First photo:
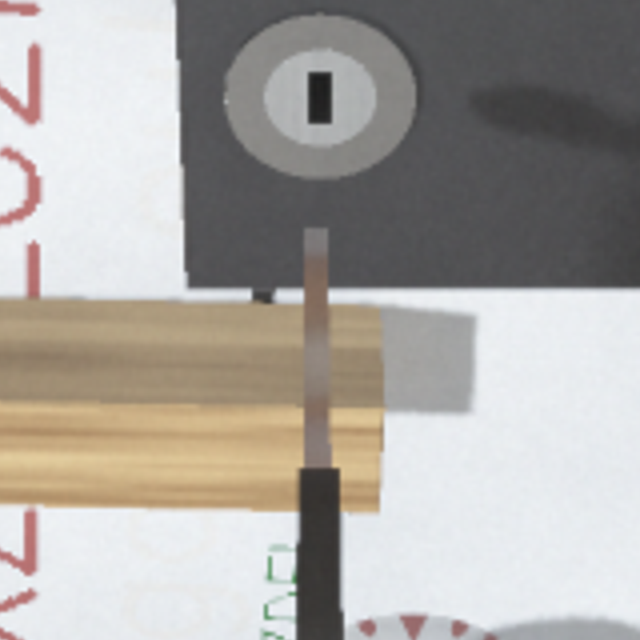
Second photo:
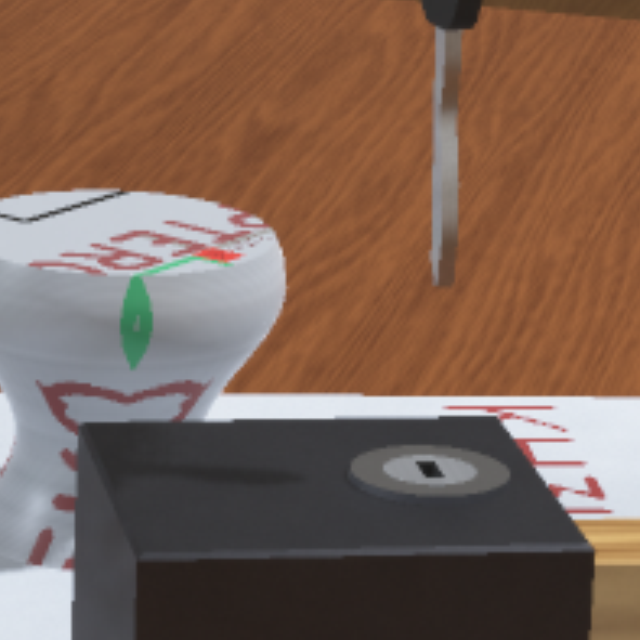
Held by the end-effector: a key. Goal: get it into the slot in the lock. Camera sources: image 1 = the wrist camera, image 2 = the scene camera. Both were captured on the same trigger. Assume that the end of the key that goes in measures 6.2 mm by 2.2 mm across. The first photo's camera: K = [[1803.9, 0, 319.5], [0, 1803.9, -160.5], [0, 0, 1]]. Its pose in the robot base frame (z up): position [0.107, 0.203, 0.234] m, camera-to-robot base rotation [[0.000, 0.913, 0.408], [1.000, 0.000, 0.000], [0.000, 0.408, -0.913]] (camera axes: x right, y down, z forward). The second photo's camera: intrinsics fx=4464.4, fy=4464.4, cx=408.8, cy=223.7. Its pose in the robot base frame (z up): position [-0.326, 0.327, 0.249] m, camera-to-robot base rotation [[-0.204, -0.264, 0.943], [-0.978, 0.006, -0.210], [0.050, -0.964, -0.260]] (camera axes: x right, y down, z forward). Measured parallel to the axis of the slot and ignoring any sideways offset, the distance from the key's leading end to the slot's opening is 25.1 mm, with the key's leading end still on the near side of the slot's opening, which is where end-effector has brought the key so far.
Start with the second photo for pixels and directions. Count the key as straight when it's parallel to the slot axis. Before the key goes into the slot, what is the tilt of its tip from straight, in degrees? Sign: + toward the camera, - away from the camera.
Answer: +6.6°

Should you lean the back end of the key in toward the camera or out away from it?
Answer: toward

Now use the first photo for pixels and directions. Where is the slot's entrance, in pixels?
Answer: (320, 98)

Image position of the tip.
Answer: (316, 235)

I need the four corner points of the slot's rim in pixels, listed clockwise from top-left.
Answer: (308, 72), (332, 72), (332, 124), (308, 124)

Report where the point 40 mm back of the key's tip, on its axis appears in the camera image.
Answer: (318, 600)

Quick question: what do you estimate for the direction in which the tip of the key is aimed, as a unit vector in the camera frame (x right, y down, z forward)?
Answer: [-0.01, -0.52, 0.86]

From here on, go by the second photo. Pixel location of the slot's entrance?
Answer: (430, 470)

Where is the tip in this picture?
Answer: (443, 286)

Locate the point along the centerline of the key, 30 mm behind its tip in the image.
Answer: (448, 53)

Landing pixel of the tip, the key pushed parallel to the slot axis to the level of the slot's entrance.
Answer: (434, 471)

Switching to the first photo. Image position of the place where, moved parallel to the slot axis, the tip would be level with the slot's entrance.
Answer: (316, 94)

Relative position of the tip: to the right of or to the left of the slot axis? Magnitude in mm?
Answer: Left, 0.4 mm
